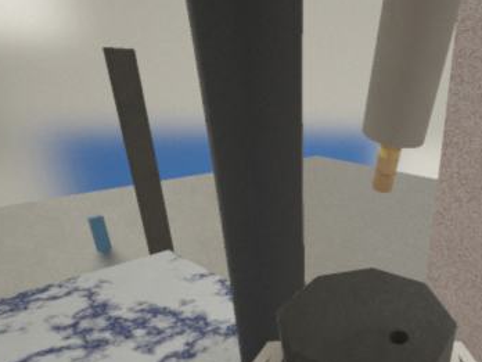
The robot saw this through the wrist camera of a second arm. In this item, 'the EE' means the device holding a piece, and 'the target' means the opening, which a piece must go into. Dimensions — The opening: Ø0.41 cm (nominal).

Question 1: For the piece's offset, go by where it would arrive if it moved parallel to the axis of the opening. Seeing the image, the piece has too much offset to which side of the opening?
The left
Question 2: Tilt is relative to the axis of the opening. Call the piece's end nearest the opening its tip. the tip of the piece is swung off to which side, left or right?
left
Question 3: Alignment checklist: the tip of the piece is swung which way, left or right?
left
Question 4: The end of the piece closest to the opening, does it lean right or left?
It leans left.
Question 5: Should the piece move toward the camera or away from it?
toward
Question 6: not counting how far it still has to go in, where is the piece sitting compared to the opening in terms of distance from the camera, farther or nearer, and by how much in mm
farther, 7.1 mm
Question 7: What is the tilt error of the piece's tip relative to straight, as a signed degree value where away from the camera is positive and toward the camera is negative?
+4°
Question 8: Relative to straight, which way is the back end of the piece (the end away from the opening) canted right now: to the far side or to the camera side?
Camera side
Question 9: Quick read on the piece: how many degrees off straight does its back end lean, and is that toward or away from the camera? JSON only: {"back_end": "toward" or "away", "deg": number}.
{"back_end": "toward", "deg": 4}
